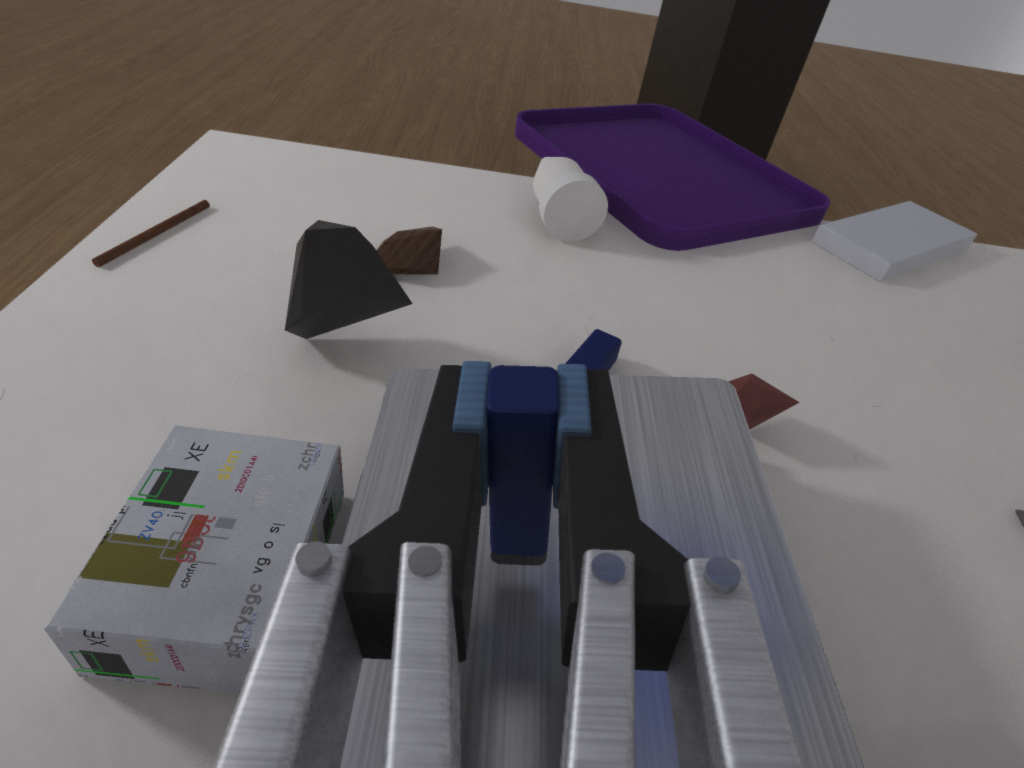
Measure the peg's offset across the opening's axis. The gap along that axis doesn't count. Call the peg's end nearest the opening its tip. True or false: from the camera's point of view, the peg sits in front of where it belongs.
True

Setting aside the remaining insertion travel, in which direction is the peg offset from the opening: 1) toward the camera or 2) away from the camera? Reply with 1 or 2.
1
